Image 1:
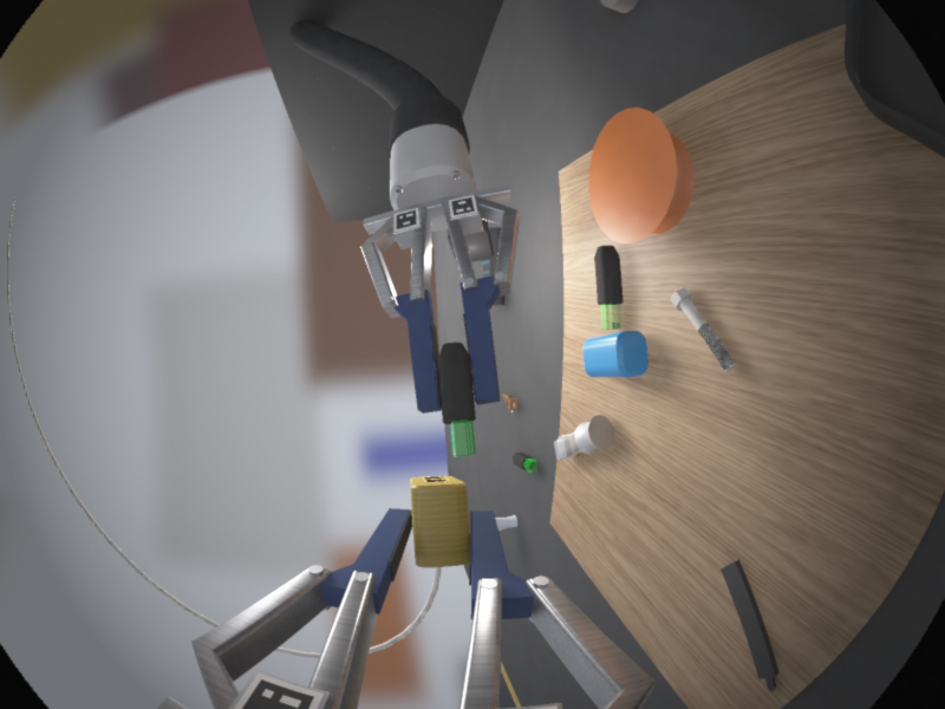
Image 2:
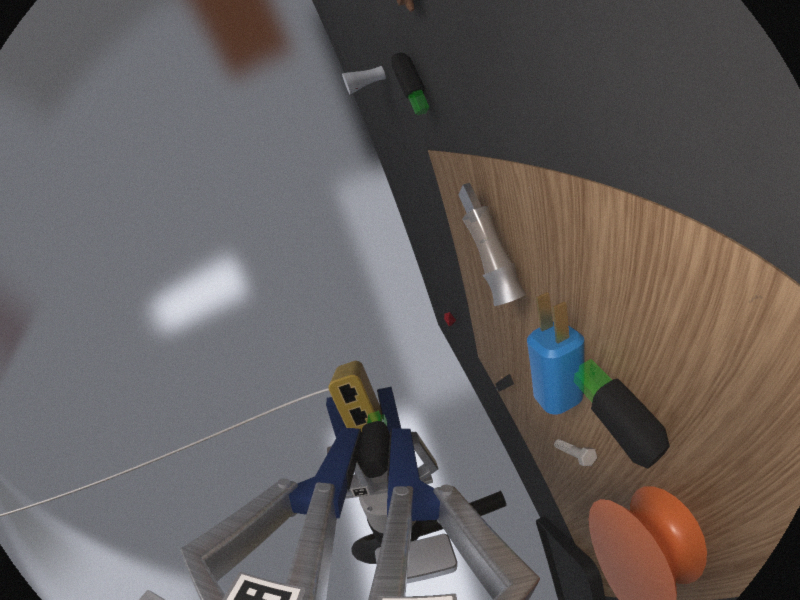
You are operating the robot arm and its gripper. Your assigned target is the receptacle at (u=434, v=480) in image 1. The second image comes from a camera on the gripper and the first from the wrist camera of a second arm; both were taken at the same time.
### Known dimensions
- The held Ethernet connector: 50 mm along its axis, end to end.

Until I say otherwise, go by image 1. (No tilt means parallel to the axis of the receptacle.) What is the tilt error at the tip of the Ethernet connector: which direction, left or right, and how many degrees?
Right, 2°
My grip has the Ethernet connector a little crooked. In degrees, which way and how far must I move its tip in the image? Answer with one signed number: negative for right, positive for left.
2°
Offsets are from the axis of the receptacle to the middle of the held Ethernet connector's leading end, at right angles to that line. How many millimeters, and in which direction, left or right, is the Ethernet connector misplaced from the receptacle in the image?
12.4 mm, right
